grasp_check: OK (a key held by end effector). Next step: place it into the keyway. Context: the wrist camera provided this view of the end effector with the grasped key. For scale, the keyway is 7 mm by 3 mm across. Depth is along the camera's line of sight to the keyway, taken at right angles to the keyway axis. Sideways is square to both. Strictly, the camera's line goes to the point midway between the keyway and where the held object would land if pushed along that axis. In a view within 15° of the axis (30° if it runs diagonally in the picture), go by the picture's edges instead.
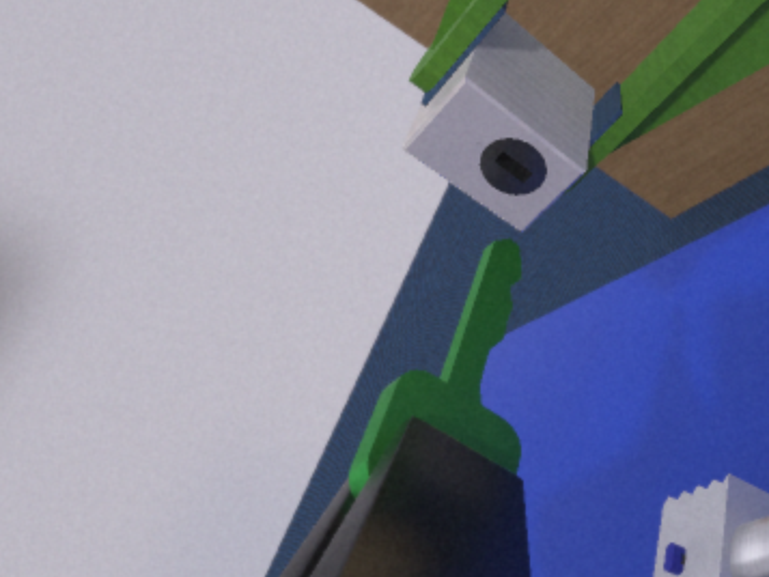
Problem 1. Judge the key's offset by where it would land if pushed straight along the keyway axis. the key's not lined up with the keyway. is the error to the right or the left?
to the right

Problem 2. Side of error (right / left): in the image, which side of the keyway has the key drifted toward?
Right

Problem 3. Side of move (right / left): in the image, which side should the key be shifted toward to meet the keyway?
Left

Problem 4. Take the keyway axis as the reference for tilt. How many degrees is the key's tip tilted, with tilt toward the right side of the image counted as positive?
3°

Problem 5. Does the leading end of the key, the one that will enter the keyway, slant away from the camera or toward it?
toward

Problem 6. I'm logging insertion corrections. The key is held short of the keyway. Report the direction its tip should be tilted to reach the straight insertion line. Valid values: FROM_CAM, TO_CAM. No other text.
FROM_CAM

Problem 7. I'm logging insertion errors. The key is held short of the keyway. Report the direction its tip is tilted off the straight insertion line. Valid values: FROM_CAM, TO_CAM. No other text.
TO_CAM

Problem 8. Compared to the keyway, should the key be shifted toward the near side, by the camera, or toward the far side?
Toward the far side, 4.0 mm.
